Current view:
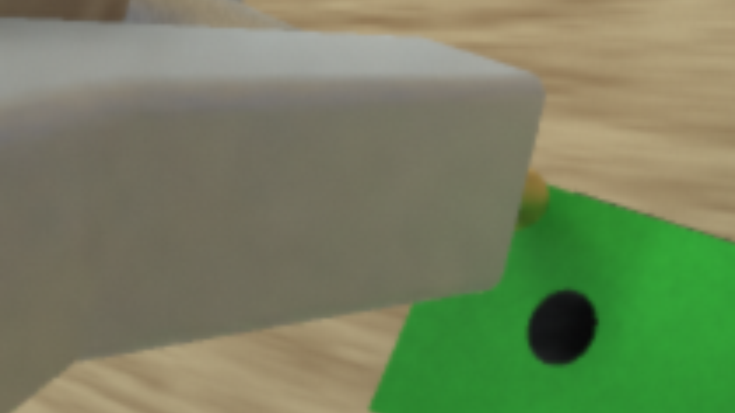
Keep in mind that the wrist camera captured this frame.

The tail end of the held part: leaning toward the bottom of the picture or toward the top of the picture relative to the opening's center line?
Up

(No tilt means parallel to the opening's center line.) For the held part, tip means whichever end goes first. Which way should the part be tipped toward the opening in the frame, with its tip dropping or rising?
rising

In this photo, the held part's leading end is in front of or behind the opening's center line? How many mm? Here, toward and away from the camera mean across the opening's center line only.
4.4 mm behind

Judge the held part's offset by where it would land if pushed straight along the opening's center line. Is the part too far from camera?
Yes

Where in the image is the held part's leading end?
(526, 202)

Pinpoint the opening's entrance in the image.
(562, 327)

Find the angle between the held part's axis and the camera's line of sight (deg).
37

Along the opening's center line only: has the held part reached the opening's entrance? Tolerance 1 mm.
Yes

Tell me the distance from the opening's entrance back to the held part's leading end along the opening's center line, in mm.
0.6

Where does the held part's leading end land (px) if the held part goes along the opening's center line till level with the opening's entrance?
(532, 204)
